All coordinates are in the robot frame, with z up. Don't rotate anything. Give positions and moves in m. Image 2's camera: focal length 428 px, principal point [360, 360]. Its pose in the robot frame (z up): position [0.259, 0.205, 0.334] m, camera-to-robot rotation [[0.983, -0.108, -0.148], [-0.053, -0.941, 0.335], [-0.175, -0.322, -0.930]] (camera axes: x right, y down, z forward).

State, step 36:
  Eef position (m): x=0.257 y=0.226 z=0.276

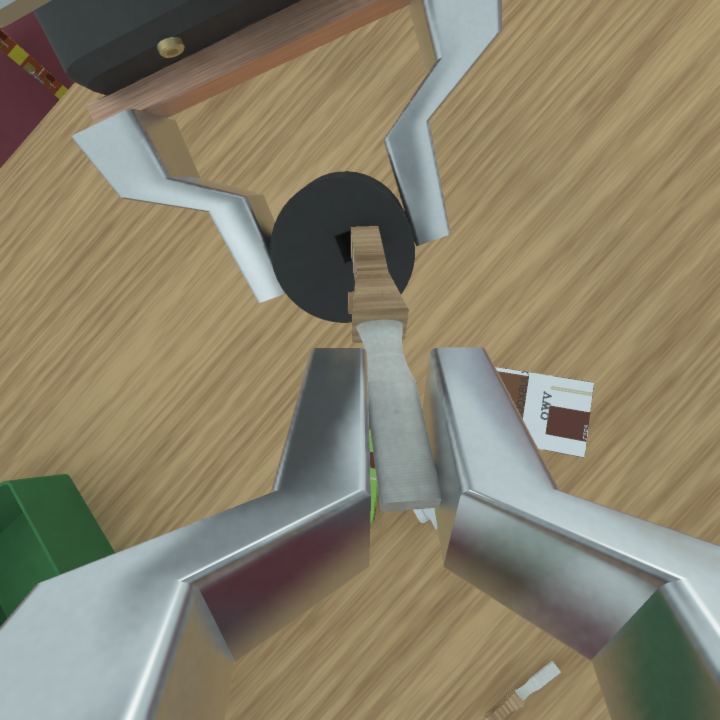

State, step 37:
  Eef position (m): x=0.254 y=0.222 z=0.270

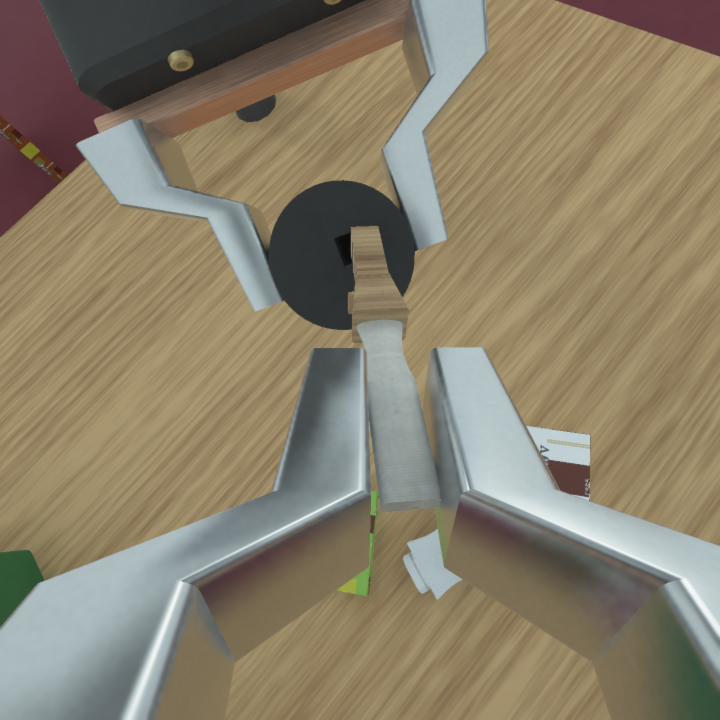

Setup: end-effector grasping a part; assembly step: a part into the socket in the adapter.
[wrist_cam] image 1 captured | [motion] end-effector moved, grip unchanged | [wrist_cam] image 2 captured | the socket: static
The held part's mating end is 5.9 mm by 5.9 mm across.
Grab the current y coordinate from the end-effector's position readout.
0.222 m
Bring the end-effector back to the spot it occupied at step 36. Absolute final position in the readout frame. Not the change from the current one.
x=0.257 y=0.226 z=0.276
